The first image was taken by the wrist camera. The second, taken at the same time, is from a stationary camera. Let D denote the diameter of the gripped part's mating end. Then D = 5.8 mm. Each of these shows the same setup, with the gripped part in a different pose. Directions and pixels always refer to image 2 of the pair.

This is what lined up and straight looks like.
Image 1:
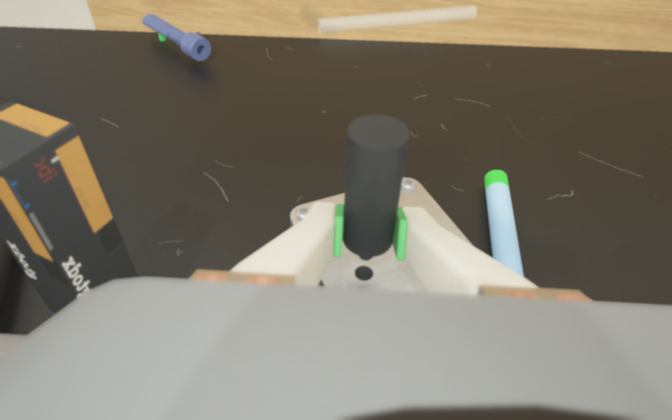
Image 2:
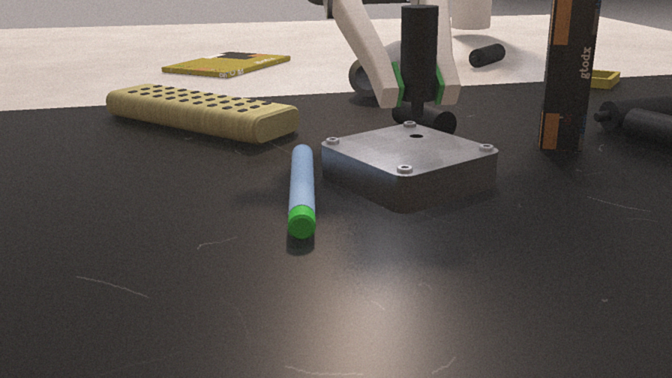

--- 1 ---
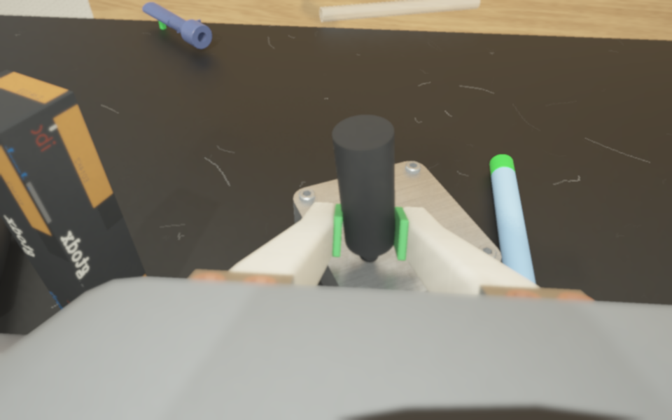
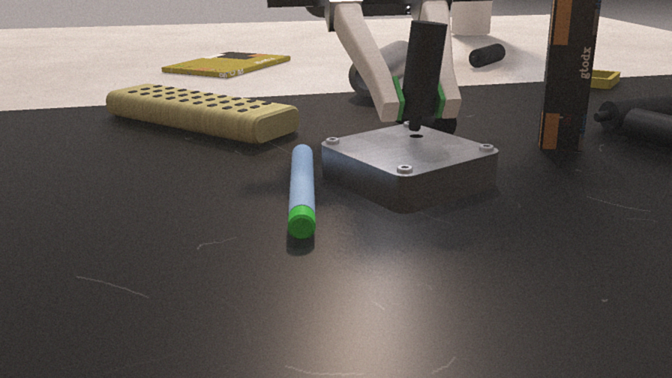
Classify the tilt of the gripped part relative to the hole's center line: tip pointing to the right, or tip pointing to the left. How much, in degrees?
6 degrees left

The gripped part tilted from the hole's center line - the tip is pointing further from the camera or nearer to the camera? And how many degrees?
2 degrees nearer

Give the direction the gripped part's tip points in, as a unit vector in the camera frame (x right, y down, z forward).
[-0.10, 0.94, 0.33]

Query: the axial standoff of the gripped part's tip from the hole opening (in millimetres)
2.3

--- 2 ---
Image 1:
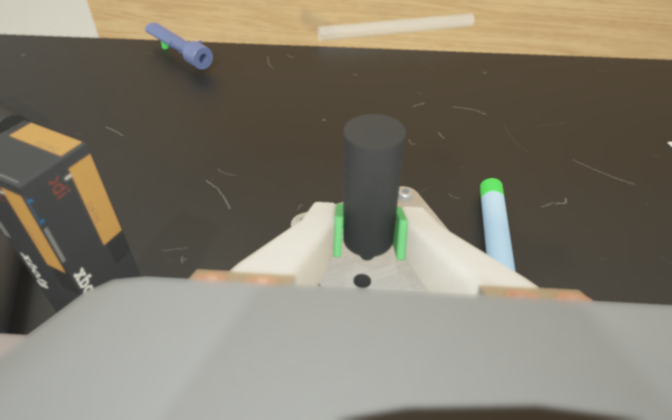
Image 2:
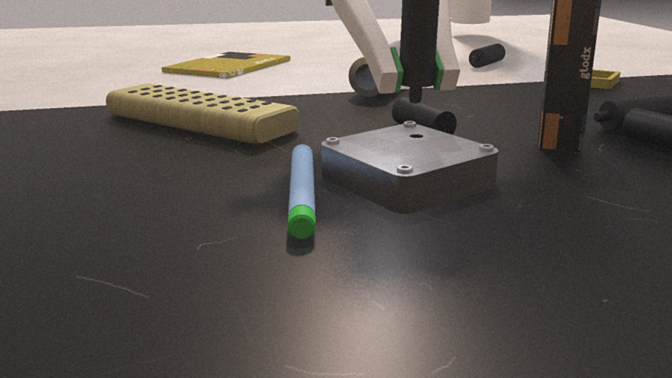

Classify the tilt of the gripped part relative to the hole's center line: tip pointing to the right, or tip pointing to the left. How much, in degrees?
2 degrees left

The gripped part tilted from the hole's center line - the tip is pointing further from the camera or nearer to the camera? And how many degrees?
0 degrees

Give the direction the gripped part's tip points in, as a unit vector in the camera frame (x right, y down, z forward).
[-0.01, 0.94, 0.35]

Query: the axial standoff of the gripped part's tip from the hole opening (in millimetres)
15.9

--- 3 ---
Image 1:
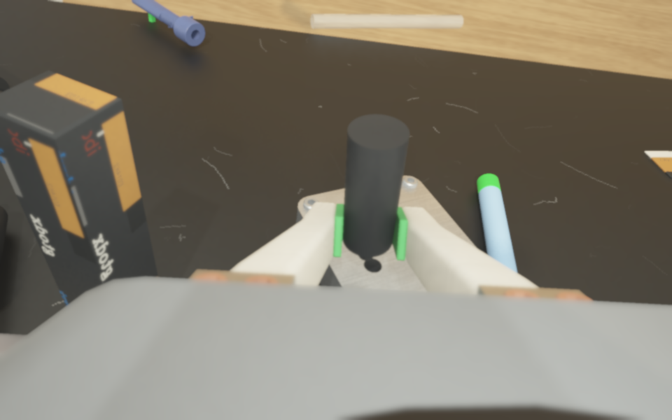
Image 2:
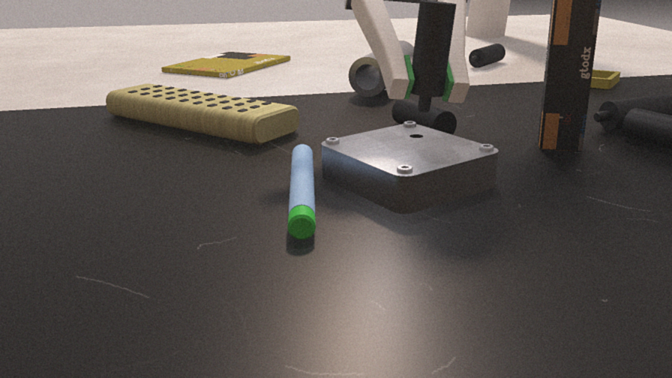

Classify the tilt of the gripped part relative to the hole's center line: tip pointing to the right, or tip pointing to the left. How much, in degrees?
6 degrees left

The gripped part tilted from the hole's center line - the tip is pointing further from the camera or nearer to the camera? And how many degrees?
2 degrees nearer

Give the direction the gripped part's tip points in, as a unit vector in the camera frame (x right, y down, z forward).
[-0.08, 0.94, 0.34]

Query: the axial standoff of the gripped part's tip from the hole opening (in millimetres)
10.6

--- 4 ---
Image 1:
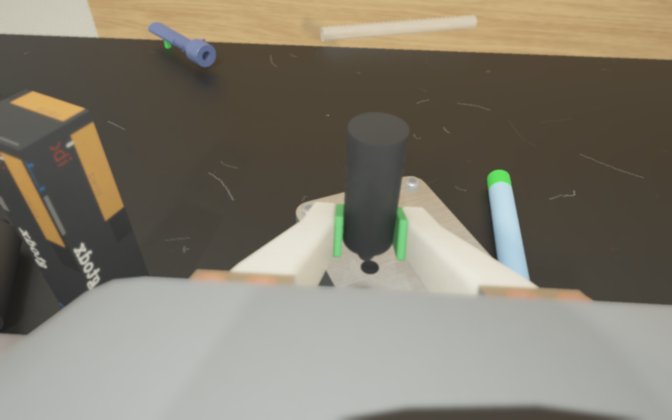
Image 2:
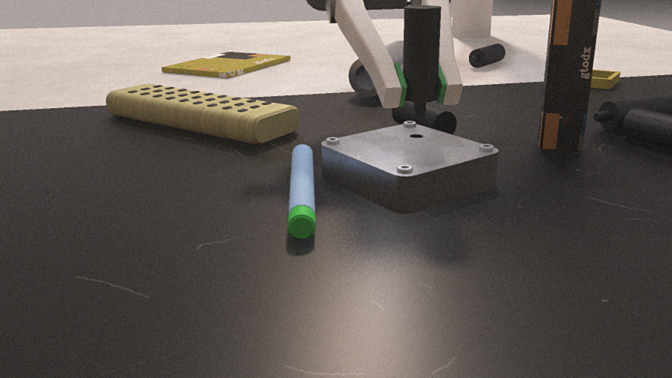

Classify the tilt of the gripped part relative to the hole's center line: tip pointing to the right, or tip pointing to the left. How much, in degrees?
0 degrees

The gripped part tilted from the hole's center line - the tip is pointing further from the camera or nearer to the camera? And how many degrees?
0 degrees

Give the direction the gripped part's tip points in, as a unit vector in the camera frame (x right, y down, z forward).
[0.02, 0.93, 0.36]

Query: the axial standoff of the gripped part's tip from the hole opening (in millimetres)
8.7
